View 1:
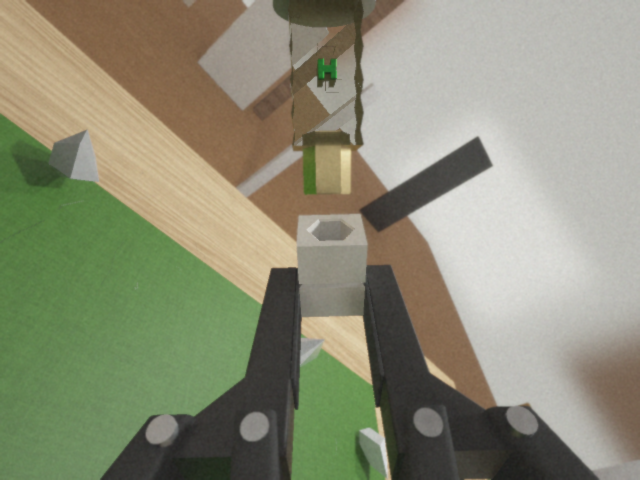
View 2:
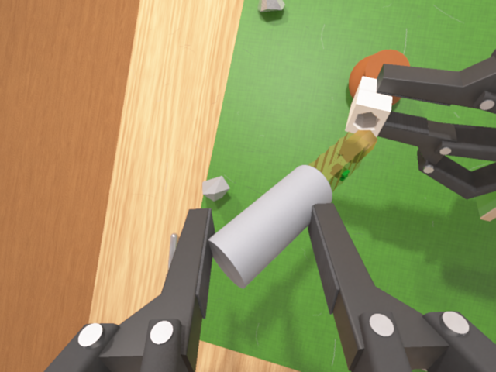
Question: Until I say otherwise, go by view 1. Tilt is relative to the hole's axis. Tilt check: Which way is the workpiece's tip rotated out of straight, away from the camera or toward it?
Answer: The tip is rotated 25° toward the camera.

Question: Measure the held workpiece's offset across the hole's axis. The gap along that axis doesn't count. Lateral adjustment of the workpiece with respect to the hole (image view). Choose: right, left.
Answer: Right

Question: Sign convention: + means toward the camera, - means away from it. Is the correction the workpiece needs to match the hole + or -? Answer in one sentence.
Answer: The correction is -.

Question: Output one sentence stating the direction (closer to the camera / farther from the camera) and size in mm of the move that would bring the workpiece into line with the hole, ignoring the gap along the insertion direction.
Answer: Move it 2 mm farther from the camera.
